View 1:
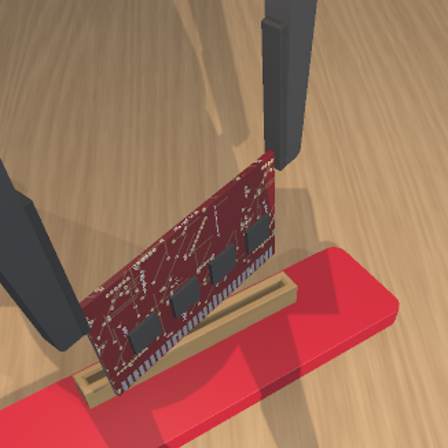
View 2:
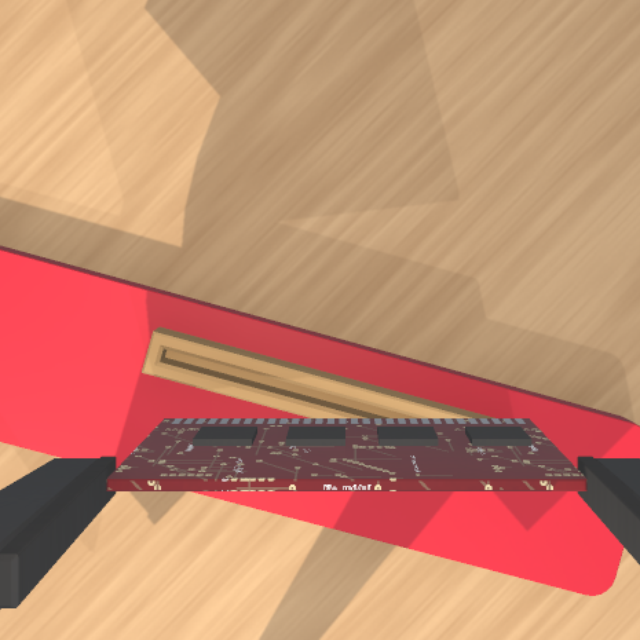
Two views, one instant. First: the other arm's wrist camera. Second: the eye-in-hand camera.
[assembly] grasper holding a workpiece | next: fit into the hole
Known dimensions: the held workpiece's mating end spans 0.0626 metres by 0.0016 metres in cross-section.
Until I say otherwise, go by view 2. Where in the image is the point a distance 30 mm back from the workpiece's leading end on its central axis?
(346, 476)
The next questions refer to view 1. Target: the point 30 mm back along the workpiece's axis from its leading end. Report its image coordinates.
(185, 234)
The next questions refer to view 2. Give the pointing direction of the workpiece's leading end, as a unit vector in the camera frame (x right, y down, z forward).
[0.00, 0.00, 1.00]
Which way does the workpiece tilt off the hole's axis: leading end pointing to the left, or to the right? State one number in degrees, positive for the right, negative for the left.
3
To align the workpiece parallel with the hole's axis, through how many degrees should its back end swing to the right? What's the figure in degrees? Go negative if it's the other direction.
3
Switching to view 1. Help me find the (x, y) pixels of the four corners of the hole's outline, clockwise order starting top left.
(85, 376), (280, 279), (284, 283), (89, 382)
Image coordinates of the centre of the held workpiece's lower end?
(200, 318)
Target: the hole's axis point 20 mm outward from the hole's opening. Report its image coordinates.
(183, 275)
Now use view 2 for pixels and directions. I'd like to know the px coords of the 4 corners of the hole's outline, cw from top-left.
(164, 349), (506, 442), (502, 455), (160, 363)
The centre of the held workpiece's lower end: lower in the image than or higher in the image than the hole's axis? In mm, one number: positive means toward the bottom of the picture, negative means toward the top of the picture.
2
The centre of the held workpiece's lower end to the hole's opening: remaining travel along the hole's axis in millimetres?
4 mm
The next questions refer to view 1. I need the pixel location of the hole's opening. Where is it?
(191, 327)
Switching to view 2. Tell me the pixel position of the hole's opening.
(335, 403)
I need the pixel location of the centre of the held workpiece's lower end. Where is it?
(346, 422)
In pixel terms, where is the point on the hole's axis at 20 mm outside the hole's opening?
(341, 431)
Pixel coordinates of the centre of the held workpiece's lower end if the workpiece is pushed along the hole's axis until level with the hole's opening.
(345, 417)
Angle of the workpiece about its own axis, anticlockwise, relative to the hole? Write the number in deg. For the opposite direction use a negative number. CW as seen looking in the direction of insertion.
16
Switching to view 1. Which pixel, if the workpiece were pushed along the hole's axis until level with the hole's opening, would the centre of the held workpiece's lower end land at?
(202, 328)
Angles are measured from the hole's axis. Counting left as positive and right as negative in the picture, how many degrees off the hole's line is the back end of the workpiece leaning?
2°
